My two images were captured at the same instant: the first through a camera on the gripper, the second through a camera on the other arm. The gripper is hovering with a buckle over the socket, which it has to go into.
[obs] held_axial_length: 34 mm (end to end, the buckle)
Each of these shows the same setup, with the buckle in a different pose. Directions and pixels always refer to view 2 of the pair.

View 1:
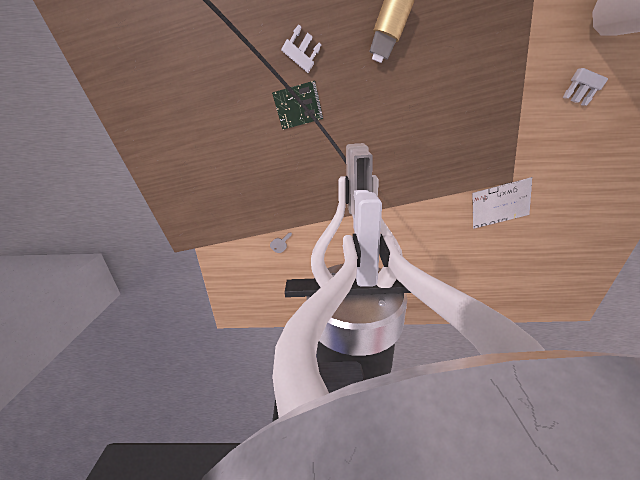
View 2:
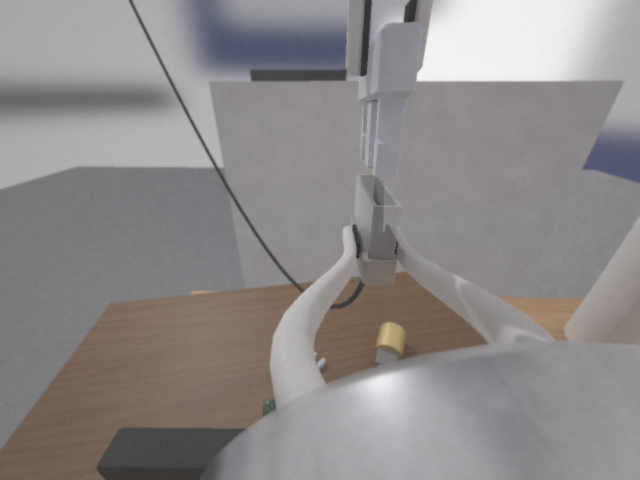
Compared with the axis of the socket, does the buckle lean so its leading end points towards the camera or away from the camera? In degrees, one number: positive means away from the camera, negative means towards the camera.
-4
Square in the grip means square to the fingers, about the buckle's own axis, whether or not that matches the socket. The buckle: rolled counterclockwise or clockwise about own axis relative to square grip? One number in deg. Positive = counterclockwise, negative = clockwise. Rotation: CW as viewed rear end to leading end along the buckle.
+3
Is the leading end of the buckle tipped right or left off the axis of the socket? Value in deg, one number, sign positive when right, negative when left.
+2
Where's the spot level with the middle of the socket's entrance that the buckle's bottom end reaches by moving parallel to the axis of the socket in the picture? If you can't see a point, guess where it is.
[372, 198]
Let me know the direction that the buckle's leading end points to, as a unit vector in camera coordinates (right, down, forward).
[0.02, 0.90, 0.43]
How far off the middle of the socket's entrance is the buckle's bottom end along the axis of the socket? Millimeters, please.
11.8 mm

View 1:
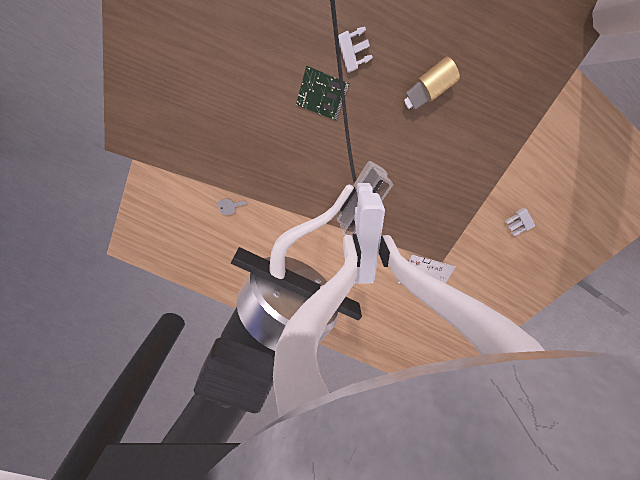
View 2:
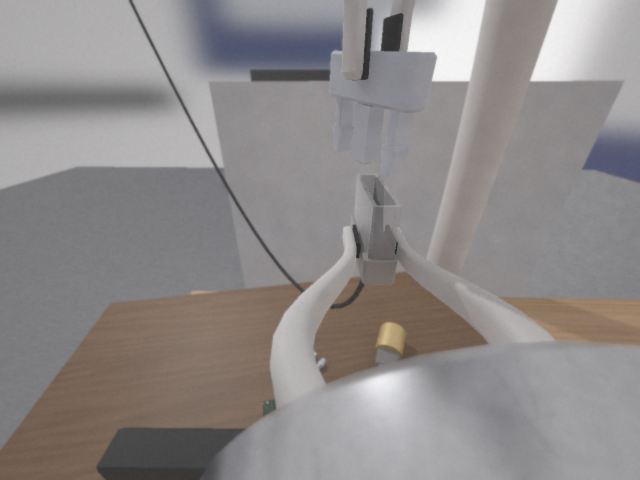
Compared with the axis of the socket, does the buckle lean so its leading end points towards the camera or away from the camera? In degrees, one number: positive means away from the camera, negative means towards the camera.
+6
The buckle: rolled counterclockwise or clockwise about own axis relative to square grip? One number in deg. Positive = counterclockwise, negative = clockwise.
+1
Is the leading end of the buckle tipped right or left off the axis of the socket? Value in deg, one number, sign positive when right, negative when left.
-2
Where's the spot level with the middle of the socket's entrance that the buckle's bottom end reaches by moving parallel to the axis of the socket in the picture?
[361, 187]
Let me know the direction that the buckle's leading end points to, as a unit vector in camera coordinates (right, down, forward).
[-0.02, 0.81, 0.58]
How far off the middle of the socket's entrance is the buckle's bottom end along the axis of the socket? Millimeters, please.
11.0 mm

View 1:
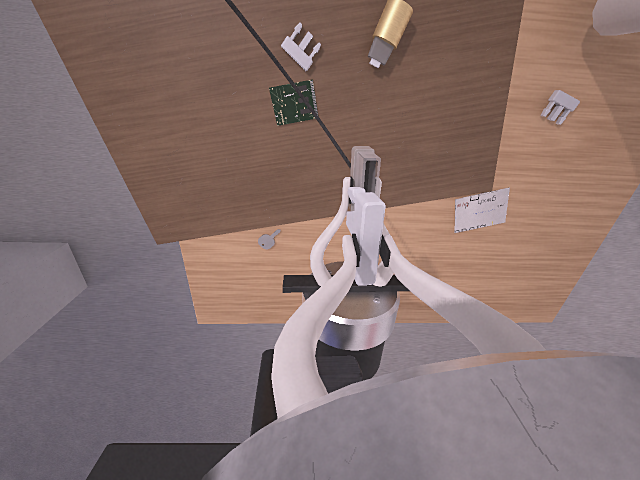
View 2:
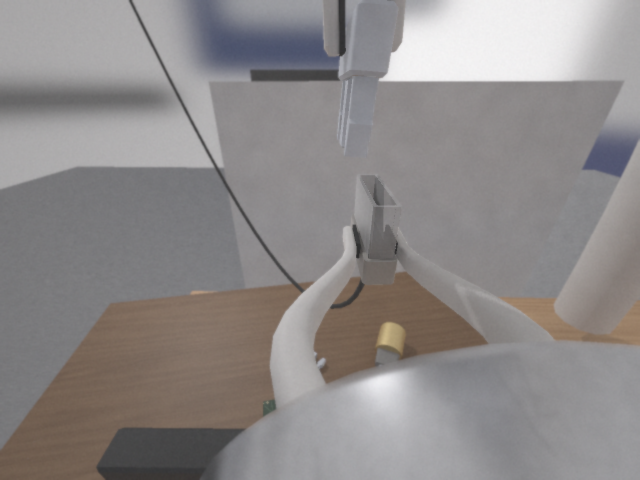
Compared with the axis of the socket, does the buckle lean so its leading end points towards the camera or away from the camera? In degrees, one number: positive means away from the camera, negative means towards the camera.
-1
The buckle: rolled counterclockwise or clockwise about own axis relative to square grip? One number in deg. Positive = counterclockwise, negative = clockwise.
0
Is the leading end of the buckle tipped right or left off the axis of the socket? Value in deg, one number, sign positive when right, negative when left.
-4
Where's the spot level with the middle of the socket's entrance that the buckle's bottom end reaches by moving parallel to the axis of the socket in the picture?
[347, 194]
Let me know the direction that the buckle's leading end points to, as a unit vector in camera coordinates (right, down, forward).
[-0.07, 0.87, 0.49]
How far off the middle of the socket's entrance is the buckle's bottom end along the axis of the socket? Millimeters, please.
17.5 mm
